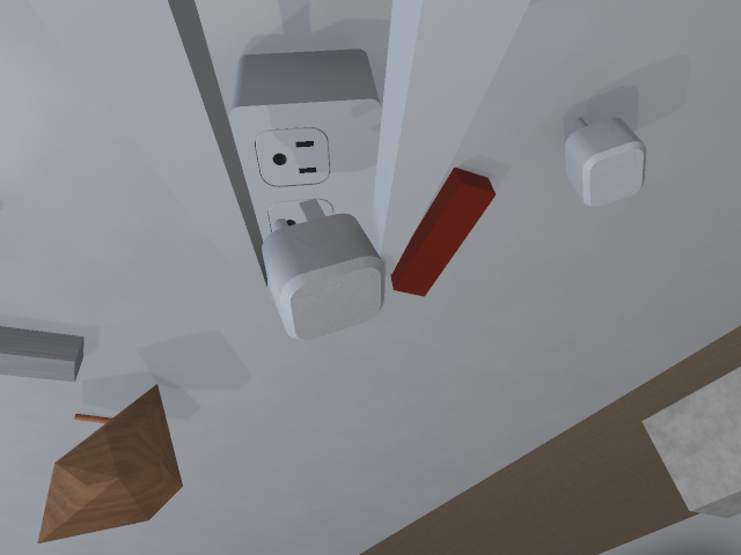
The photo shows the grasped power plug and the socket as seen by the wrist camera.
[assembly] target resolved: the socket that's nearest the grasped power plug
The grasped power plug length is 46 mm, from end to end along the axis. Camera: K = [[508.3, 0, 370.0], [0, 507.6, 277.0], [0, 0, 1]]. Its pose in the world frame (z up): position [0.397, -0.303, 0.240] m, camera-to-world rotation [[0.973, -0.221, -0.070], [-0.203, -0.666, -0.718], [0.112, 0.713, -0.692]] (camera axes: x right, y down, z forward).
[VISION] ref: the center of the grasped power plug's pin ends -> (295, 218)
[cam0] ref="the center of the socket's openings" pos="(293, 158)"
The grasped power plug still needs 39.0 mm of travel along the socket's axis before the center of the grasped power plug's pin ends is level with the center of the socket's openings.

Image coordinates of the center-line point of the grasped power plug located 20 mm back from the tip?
(312, 253)
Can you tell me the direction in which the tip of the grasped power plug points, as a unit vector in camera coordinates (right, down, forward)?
[-0.38, -0.66, 0.65]
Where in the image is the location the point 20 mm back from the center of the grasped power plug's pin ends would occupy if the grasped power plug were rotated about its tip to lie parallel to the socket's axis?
(296, 256)
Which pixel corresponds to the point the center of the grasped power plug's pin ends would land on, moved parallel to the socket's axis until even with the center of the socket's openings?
(294, 160)
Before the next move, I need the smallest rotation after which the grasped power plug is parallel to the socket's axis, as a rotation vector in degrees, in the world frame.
[-3, -16, 0]
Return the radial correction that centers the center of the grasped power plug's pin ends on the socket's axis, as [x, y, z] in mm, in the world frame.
[0.0, 0.9, 0.0]
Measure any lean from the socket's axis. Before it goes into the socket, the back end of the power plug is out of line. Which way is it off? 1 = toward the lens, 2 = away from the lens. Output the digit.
1
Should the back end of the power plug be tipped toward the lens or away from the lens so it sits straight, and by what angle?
Away from the lens, 2°
